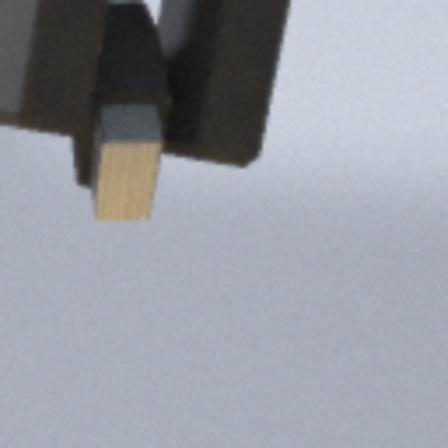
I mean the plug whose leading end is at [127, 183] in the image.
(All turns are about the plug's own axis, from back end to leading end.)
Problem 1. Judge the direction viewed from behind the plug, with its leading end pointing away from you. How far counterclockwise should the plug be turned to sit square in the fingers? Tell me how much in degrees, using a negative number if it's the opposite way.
18
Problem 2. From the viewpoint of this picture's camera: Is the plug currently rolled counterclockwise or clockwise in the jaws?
counterclockwise
